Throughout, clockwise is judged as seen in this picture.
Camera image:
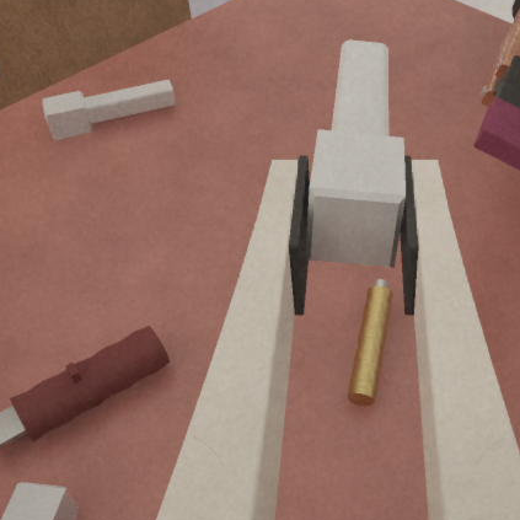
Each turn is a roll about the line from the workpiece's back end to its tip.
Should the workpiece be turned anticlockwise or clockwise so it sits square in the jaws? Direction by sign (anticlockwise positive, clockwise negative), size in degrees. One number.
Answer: 5
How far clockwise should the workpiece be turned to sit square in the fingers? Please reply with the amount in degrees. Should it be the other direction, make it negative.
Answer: -5
